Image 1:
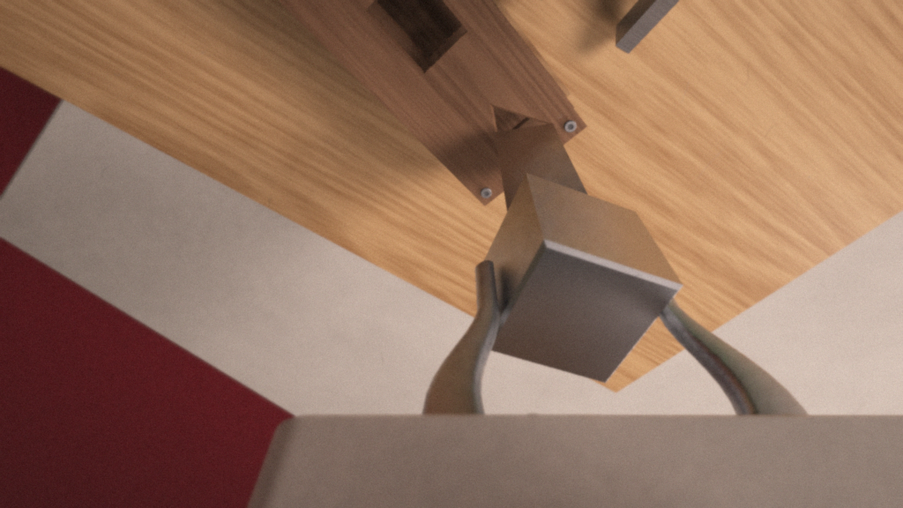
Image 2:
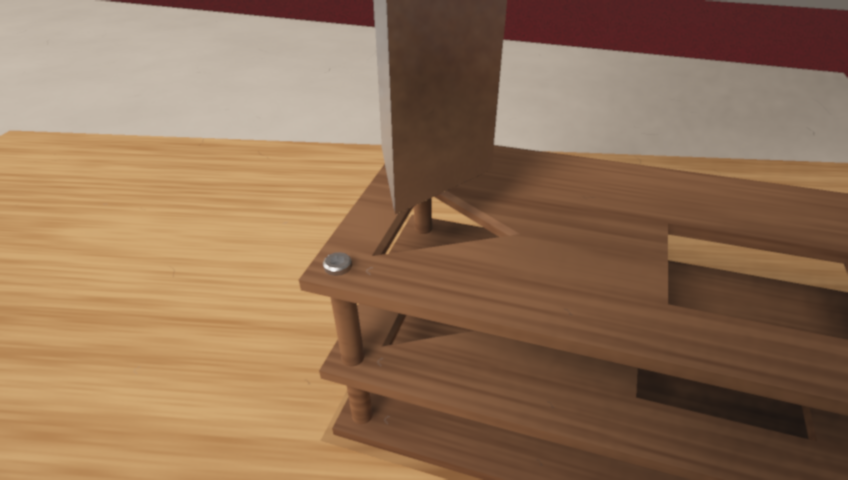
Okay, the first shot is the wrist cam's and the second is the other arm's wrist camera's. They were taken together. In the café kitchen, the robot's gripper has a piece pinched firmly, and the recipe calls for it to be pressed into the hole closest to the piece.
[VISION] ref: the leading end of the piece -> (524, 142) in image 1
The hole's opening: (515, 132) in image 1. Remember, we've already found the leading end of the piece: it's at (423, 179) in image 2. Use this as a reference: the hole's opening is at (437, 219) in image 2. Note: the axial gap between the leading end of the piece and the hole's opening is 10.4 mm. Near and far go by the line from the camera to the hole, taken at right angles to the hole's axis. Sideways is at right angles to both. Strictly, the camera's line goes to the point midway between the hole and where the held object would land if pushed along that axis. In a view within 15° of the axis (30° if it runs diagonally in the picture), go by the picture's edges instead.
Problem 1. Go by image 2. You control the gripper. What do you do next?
Roll the piece 27.6 degrees clockwise, as seen from its rear end. Move the piece 2.8 mm right and 1.0 mm to the far side. Then guide it straight in.
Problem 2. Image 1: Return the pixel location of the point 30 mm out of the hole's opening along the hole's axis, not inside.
(523, 160)
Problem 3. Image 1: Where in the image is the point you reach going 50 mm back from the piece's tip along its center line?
(540, 194)
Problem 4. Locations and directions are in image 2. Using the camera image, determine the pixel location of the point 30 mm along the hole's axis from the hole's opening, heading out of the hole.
(435, 81)
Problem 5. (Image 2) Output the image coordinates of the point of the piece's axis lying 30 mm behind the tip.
(422, 23)
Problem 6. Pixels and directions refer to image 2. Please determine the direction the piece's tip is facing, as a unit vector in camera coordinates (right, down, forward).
[0.00, 0.77, 0.63]
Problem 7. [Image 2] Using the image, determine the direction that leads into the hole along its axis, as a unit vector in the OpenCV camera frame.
[0.03, 0.78, 0.62]
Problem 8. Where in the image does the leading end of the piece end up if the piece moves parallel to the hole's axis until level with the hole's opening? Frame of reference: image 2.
(424, 222)
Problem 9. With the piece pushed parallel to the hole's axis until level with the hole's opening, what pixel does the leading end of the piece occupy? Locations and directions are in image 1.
(521, 133)
